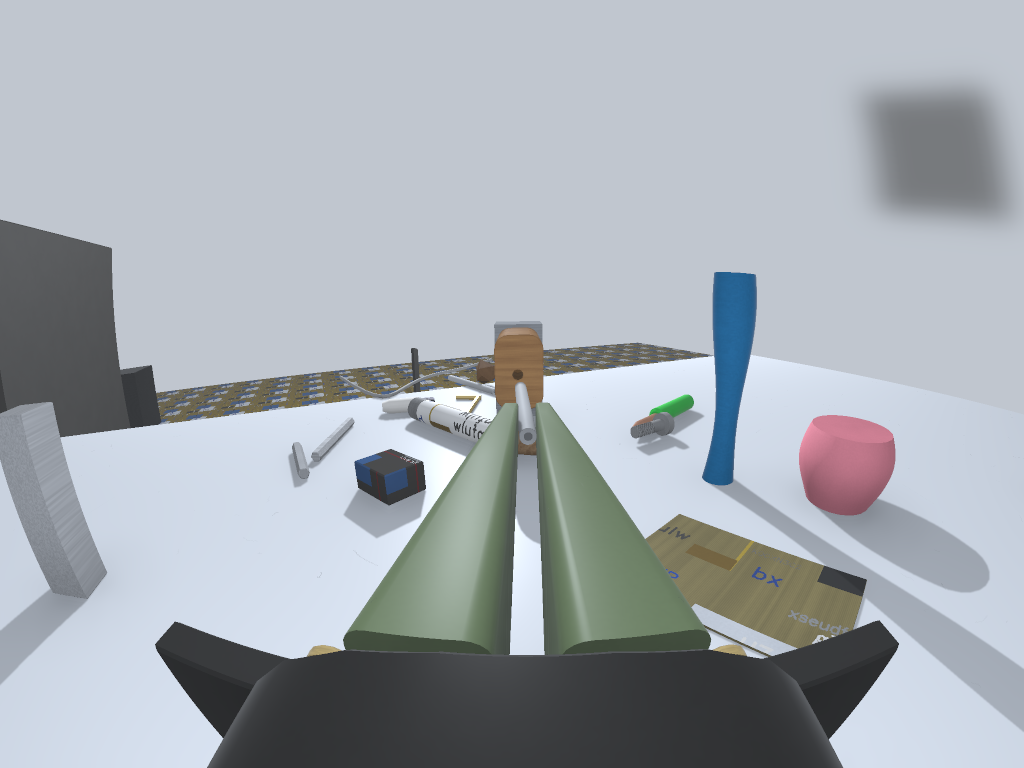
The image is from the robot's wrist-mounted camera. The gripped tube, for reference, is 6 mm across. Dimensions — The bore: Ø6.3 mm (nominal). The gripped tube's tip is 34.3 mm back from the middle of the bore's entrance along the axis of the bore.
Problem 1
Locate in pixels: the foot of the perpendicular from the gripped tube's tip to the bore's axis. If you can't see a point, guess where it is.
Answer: (517, 387)

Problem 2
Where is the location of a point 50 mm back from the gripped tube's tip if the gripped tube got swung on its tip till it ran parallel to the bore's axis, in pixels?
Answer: (521, 414)

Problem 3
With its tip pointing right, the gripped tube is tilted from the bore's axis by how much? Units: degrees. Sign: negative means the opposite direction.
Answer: -1

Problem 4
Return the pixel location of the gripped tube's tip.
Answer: (520, 387)

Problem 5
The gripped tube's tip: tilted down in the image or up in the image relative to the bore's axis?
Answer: down

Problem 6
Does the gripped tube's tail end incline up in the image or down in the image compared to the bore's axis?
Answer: up

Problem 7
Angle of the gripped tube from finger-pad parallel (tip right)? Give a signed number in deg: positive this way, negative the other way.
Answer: -2

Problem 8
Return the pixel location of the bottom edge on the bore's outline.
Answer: (517, 379)

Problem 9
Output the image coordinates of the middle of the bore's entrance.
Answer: (517, 374)

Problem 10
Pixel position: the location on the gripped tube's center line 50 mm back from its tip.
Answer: (524, 410)
